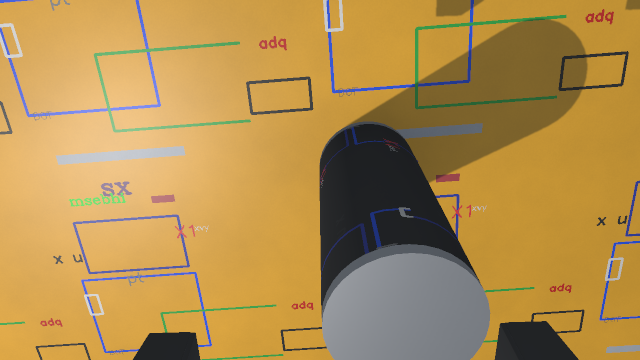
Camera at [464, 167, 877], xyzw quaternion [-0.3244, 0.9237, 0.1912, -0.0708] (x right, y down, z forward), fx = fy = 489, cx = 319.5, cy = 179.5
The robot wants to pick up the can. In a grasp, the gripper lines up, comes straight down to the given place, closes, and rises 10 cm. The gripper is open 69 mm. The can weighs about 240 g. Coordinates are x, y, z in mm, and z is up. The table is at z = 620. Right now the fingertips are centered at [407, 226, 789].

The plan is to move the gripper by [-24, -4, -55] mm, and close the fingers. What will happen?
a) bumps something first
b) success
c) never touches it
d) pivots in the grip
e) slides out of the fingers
b

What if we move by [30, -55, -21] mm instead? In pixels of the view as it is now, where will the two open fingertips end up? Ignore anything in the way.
[243, 70] and [554, 59]

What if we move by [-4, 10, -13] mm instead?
[202, 346] and [461, 339]

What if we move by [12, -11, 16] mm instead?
[162, 350] and [526, 339]

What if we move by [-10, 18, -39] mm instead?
[221, 316] and [435, 310]
